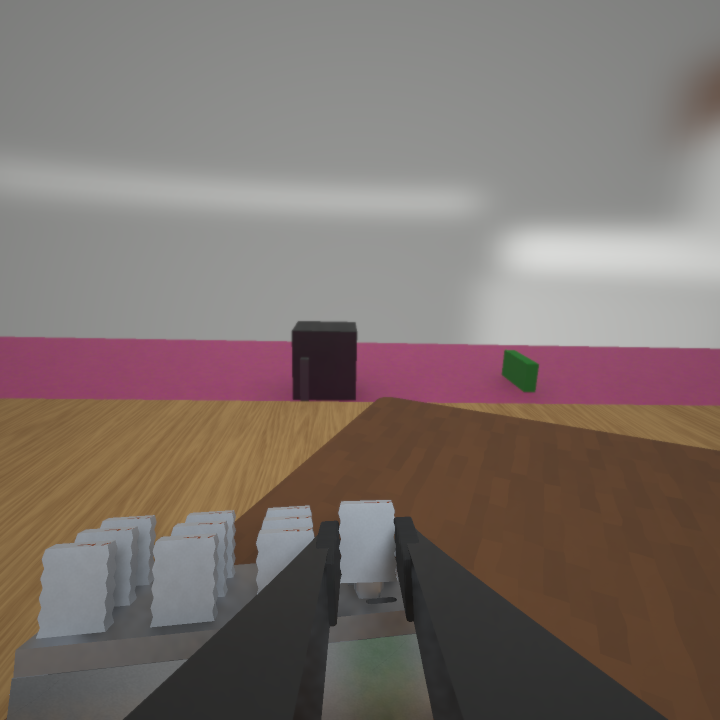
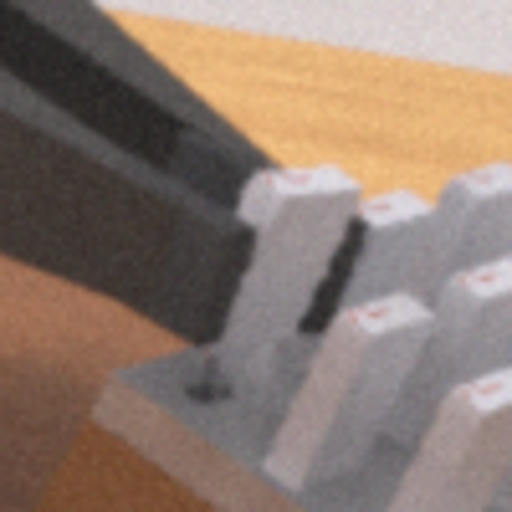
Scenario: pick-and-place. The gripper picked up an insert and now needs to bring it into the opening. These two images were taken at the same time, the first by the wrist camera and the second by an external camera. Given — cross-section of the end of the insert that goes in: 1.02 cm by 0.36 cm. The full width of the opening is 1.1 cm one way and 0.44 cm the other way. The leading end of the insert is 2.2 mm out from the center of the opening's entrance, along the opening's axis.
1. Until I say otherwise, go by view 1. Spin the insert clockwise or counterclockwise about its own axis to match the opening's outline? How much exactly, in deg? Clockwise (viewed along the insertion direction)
counterclockwise, 8 degrees
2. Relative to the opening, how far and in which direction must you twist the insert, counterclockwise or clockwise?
Twist it 8° counterclockwise.
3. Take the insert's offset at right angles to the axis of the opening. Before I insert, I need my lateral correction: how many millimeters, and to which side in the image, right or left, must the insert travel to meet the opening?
4 mm, right
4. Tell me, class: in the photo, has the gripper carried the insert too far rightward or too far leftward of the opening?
It has carried it too far leftward.
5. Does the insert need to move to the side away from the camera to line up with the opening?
Yes
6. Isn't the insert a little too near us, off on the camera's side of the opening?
Yes
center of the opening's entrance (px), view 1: (381, 600)
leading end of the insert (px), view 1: (369, 596)
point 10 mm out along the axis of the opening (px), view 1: (380, 569)
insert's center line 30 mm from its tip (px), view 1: (366, 505)
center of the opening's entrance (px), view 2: (207, 391)
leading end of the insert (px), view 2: (220, 366)
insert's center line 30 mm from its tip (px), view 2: (306, 188)
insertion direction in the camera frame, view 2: [-0.37, 0.81, 0.45]
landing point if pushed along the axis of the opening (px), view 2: (214, 379)
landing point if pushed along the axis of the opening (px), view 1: (369, 603)
